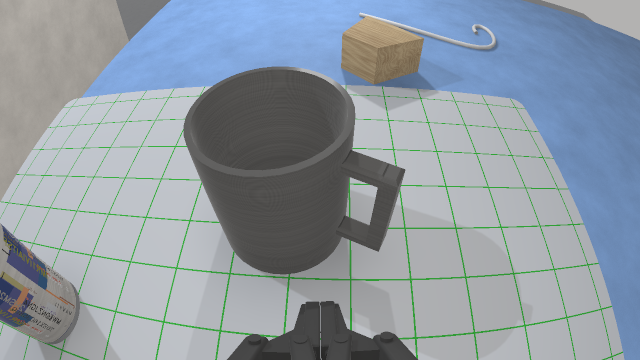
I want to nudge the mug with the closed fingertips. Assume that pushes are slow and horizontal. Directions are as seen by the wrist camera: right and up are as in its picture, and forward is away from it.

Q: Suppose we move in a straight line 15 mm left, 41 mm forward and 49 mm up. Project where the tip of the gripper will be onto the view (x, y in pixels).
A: [291, 200]

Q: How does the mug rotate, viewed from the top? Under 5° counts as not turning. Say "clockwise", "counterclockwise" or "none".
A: none

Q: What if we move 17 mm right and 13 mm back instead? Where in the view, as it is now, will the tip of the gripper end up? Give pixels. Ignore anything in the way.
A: [365, 336]

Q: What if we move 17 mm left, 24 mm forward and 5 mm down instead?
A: [286, 312]
